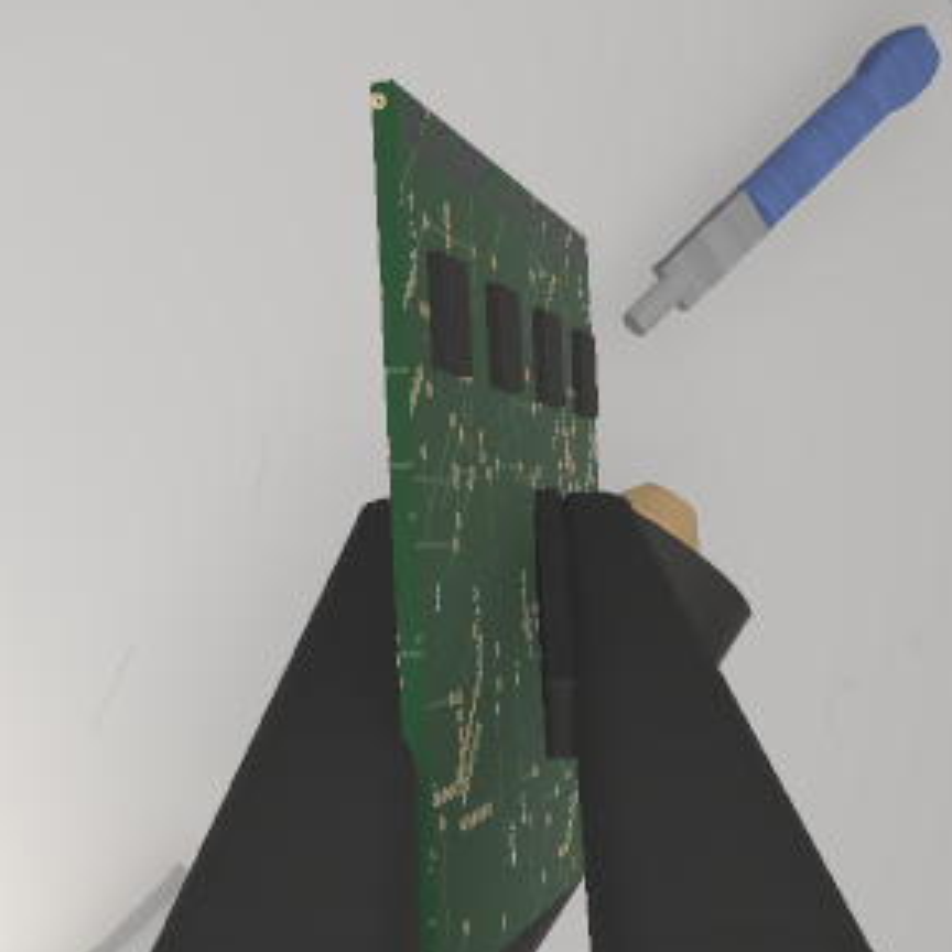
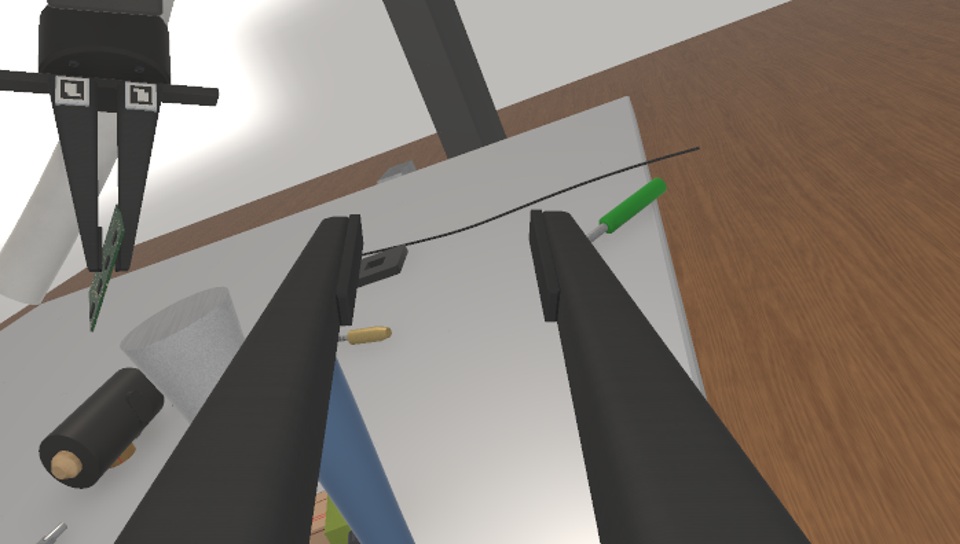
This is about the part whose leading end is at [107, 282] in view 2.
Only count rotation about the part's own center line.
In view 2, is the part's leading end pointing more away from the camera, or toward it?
Toward

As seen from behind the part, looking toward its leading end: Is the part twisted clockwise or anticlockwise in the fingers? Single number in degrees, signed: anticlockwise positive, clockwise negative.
15

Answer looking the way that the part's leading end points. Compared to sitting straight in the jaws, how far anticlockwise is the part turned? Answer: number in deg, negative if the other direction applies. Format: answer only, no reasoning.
15

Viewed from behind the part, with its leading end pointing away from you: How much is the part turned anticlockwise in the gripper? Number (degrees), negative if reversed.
15

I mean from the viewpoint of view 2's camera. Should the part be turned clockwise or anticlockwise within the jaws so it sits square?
Anticlockwise
